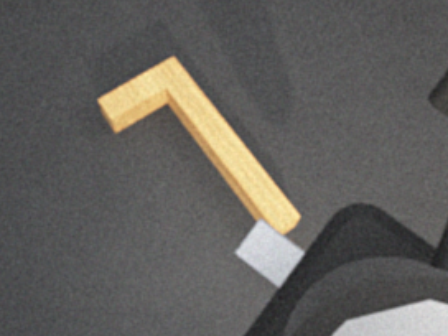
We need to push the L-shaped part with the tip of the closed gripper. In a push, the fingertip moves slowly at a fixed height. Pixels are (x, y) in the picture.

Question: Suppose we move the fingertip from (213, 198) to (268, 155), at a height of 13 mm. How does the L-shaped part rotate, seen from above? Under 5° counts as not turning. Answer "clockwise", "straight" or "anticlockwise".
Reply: anticlockwise

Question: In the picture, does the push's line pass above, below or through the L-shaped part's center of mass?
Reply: Below it

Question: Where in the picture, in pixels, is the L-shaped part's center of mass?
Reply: (200, 134)

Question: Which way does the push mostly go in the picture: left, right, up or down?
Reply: right
